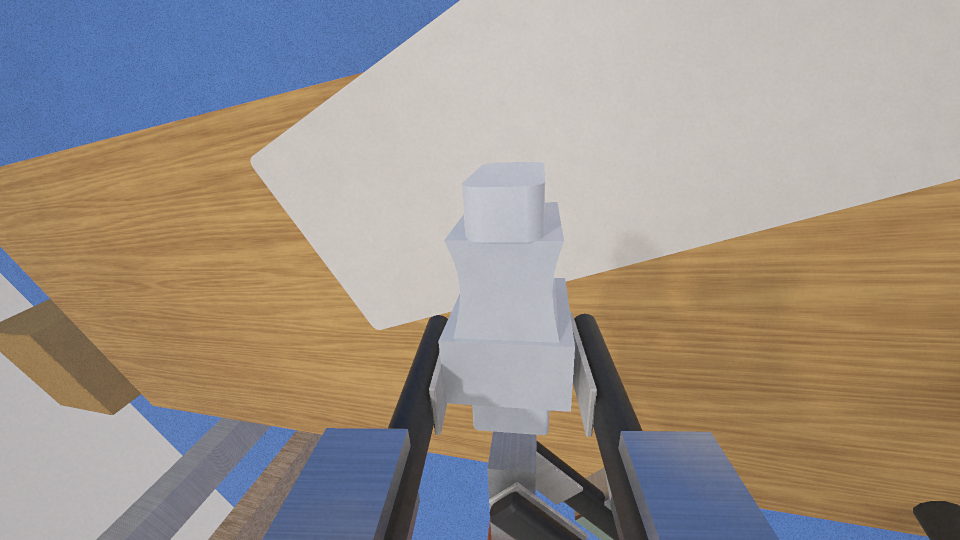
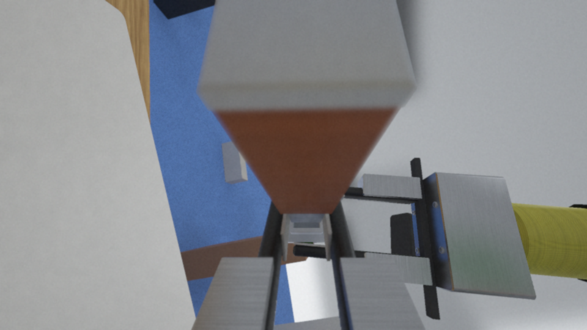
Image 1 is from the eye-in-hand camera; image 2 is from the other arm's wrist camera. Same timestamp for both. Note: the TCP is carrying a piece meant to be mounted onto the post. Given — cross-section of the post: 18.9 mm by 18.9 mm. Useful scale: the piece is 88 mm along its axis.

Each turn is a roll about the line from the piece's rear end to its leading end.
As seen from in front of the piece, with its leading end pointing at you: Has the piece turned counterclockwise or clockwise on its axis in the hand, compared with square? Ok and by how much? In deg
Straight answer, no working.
counterclockwise, 5°

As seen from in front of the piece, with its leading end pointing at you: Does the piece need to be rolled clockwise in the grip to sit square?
yes
